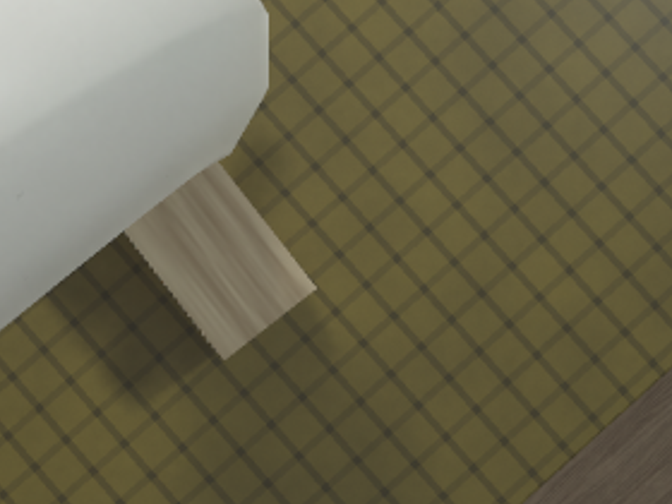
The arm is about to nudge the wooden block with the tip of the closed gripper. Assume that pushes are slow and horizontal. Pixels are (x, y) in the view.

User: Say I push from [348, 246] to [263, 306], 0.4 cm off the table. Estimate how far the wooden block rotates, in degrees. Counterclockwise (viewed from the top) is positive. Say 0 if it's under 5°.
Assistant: -39
